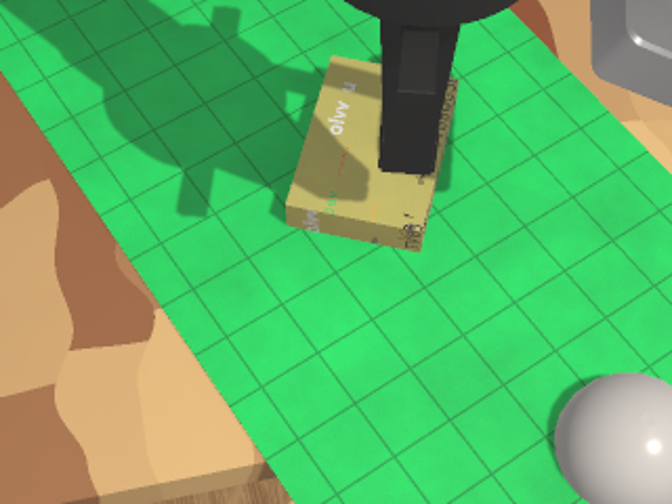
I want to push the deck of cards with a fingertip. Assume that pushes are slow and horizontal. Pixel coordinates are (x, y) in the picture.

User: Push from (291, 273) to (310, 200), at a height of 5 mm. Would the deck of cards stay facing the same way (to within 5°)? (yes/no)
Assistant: no
